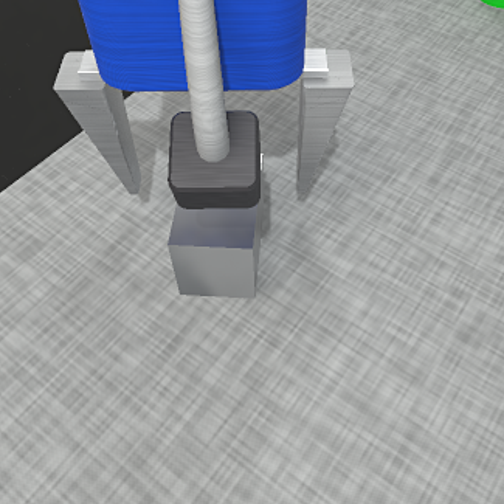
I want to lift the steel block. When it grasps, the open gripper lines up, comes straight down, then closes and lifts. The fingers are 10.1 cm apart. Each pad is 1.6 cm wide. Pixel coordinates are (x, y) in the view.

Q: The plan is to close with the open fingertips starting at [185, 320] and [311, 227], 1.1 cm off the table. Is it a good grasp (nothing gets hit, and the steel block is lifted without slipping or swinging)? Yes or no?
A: No
